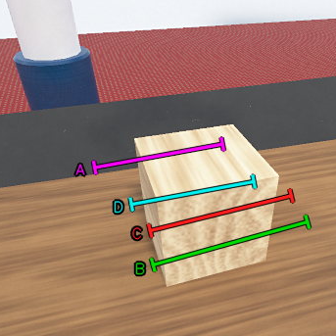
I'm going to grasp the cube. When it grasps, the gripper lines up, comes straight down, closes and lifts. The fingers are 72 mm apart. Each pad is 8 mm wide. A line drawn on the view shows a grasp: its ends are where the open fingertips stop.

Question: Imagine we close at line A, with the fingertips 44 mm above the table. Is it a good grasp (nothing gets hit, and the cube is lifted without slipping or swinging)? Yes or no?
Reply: No
